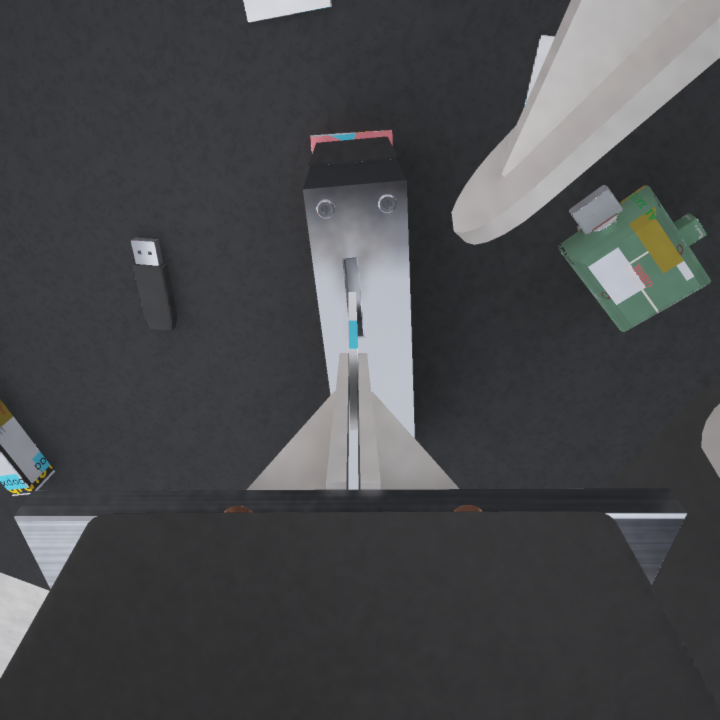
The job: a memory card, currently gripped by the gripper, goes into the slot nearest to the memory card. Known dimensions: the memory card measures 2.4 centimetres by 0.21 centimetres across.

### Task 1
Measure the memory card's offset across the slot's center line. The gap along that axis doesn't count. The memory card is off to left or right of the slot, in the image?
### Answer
Left

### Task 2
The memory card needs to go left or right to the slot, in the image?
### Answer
Right

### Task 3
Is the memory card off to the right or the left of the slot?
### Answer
It's off to the left.

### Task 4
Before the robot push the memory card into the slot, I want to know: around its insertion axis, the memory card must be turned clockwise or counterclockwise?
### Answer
Counterclockwise

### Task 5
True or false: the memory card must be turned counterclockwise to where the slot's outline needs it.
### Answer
True

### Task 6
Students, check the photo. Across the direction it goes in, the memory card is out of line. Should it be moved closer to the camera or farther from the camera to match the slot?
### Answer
Closer

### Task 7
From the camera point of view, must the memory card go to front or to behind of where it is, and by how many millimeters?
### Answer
To front, 6.1 mm

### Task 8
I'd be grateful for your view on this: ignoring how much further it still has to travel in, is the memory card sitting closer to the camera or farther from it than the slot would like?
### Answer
farther
